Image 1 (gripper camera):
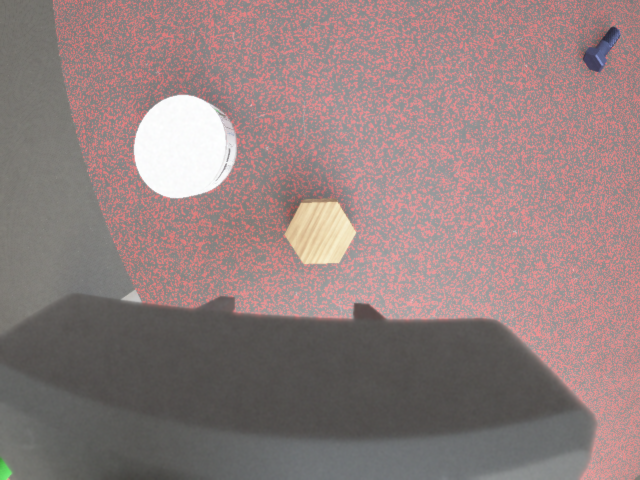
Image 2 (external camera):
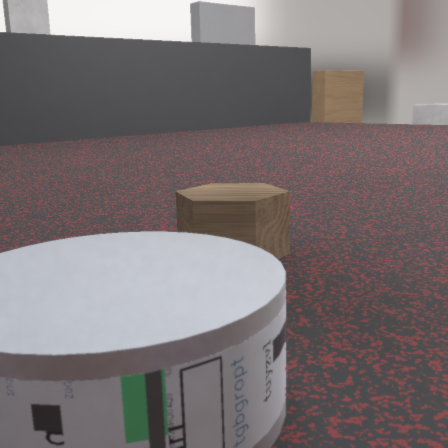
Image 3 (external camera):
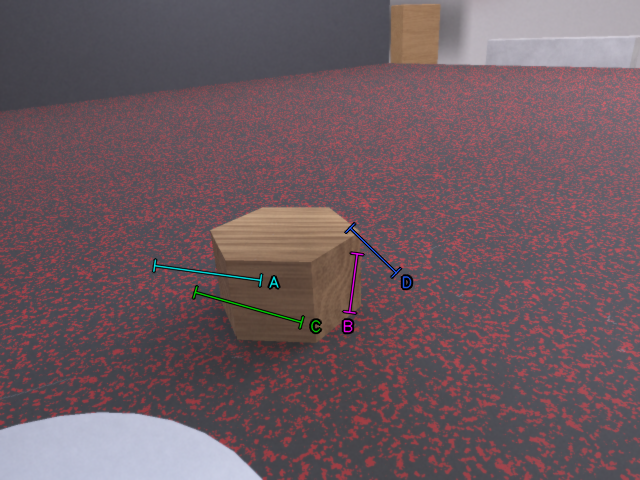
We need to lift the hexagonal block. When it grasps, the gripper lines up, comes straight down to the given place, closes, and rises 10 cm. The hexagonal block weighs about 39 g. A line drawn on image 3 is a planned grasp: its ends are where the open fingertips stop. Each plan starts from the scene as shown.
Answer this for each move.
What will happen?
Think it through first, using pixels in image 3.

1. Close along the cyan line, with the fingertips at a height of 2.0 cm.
Open fingertips: (154, 265) and (260, 280)
Way in: a finger hits the hexagonal block at (254, 254).
Answer: A finger hits the hexagonal block on the way in.

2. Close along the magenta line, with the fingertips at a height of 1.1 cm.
Open fingertips: (349, 312) and (357, 253)
Way in: clear.
The fingers overlap it by 2.1 cm from their tips.
They meet a corner or a slope.
That's too steep for friction to hold.
Answer: It slips out as the fingers close.
